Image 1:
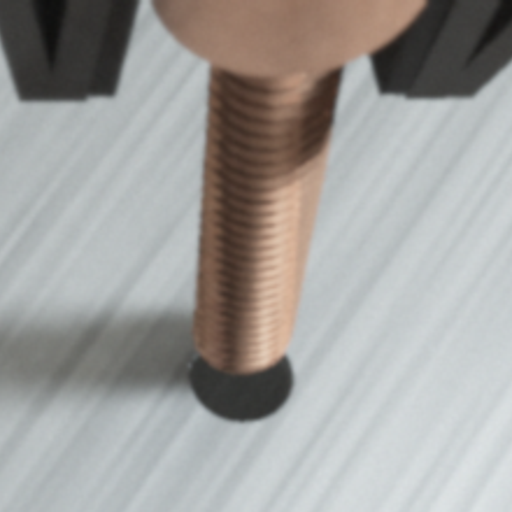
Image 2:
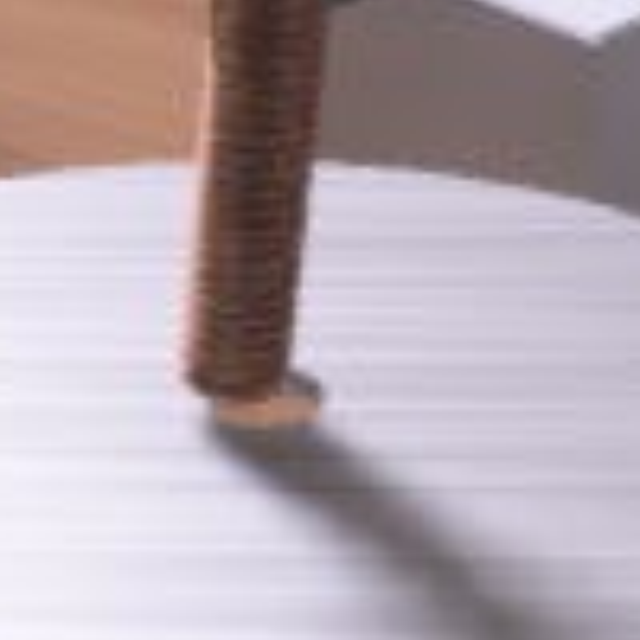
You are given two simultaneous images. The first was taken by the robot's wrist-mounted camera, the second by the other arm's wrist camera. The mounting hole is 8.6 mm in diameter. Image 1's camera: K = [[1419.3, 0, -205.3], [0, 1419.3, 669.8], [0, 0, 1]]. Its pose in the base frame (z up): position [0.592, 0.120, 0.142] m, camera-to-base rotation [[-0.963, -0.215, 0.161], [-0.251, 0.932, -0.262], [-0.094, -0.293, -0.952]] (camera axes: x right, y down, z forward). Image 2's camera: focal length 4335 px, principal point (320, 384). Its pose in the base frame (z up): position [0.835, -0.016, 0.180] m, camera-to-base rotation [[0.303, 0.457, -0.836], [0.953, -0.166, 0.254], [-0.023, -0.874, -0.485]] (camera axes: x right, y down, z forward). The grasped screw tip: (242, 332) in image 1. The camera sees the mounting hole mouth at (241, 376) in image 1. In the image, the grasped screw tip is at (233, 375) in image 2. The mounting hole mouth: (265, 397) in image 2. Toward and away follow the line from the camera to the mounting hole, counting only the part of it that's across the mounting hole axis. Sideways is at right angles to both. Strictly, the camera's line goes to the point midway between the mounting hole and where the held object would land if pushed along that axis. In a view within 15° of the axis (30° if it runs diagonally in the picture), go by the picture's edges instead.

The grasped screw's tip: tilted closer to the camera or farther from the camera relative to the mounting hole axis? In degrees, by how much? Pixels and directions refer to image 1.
6.0 degrees farther

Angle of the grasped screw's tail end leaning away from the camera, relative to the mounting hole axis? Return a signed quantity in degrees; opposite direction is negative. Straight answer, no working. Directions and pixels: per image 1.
-6.0

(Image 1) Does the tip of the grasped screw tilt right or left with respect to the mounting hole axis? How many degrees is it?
6.5 degrees right

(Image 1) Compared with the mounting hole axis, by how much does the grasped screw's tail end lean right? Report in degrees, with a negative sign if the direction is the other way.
-6.5

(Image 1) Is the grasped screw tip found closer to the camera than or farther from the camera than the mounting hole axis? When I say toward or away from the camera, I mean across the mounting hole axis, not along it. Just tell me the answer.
farther

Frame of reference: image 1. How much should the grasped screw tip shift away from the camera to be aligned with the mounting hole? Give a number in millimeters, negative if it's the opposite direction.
-2.3
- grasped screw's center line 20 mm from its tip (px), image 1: (259, 197)
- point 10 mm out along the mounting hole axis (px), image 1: (268, 312)
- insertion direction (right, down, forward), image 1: [0.09, 0.29, 0.95]
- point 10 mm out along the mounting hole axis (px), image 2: (261, 270)
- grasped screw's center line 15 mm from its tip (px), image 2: (252, 193)
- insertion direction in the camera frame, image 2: [0.02, 0.87, 0.49]
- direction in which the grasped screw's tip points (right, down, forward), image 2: [-0.10, 0.82, 0.57]
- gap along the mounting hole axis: 2.6 mm
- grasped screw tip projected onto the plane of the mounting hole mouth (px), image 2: (234, 408)
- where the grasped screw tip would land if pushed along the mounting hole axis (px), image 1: (235, 348)

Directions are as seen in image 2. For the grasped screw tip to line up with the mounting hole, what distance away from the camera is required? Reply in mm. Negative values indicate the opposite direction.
1.5
